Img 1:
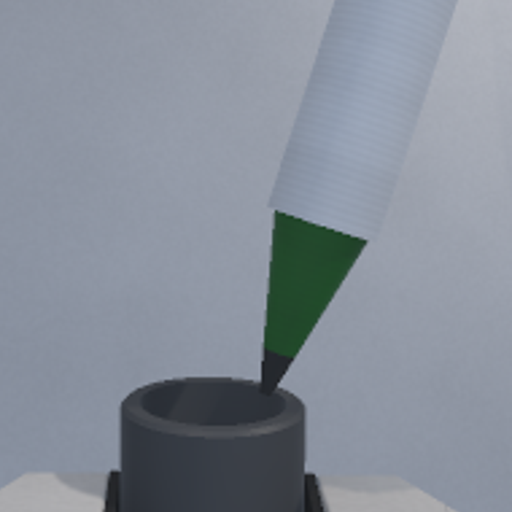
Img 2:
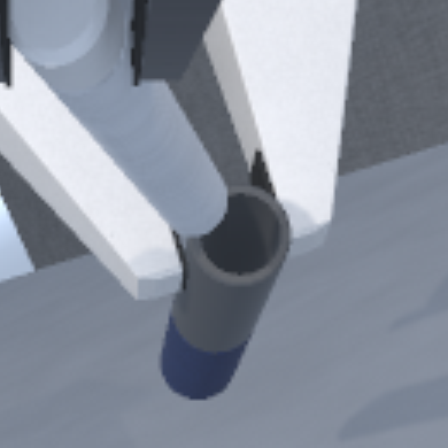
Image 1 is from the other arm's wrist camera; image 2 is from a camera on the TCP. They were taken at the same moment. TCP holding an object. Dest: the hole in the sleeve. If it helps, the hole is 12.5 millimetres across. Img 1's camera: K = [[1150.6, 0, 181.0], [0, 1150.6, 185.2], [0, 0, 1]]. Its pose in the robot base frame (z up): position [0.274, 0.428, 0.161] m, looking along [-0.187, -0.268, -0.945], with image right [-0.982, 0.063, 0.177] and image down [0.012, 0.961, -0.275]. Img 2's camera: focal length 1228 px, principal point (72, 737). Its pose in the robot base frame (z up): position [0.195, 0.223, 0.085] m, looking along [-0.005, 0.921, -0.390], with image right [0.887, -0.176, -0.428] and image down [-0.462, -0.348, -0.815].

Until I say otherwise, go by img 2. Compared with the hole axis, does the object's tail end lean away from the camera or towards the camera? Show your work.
Leading end at (211, 224)
50 mm back along its center line: (141, 127)
If it were straight, that would be at (260, 41)
The difference has a component of 104.8 px towards the camera
At about 8.85 px/mm, that's 104.8 / 8.85 = 11.8 mm
Its tail end leans asin(11.8 / 50) = 14° that way, so its leading end points away from the camera
So: towards

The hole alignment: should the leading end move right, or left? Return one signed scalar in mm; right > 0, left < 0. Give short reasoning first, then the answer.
Leading end at (211, 224), hole at (240, 234)
Gap along the axis ≈ 1.4 mm
Pushed straight in, it lands at (210, 228)
Its miss has a component of 30.9 px left
Scale that way ≈ 6.49 px/mm
Offset = 30.9 / 6.49 = 4.8 mm
So: 4.8
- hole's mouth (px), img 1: (213, 401)
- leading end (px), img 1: (265, 393)
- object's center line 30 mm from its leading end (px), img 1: (379, 48)
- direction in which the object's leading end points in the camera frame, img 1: [-0.31, 0.95, 0.03]
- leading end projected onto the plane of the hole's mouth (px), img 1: (265, 410)

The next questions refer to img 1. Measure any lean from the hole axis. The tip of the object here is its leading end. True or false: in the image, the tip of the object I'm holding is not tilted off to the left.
False
